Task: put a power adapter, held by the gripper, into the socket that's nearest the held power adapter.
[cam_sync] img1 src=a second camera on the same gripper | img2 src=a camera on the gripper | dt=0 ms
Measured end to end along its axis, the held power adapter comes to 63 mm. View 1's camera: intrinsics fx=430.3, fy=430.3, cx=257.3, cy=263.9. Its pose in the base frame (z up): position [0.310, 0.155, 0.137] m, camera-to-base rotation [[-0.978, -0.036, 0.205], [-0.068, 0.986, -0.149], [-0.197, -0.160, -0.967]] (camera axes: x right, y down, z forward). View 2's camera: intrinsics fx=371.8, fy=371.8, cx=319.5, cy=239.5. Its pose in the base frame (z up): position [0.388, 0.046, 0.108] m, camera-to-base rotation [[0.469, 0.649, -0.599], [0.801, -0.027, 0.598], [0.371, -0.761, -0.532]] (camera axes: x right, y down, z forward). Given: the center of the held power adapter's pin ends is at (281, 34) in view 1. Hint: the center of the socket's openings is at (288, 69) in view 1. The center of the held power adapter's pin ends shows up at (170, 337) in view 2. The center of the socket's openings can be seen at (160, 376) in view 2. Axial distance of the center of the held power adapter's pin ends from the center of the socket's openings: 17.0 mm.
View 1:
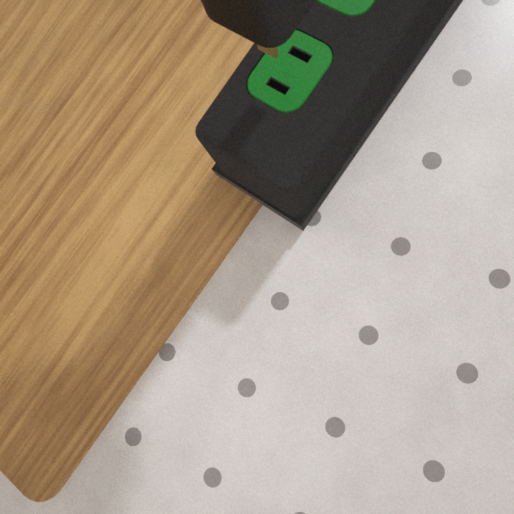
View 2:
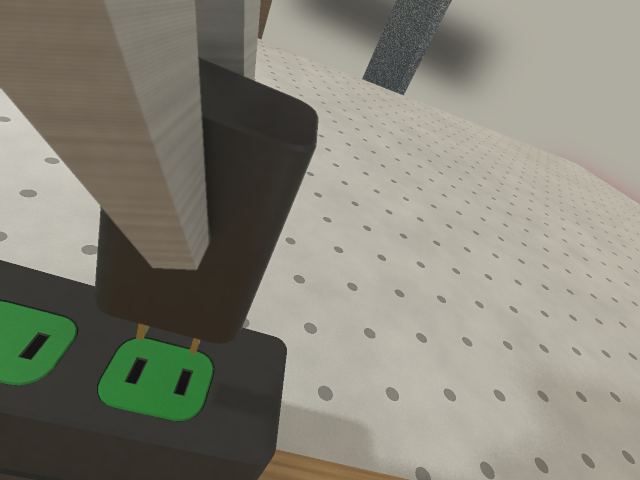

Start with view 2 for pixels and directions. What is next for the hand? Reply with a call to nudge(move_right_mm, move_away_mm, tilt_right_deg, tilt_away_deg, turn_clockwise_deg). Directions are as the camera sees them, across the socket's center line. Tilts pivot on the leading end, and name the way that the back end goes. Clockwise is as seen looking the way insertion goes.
nudge(0.0, 0.0, 0, 0, 0)
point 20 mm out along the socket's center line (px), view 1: (279, 27)
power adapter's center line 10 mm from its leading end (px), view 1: (275, 9)
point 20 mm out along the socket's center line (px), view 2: (172, 329)
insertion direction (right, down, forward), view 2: [-0.37, 0.76, 0.53]
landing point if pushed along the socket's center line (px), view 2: (160, 376)
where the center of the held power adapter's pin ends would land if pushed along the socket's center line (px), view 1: (288, 70)
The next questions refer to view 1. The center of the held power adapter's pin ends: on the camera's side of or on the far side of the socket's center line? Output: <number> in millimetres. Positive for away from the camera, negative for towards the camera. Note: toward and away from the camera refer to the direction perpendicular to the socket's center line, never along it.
0.0
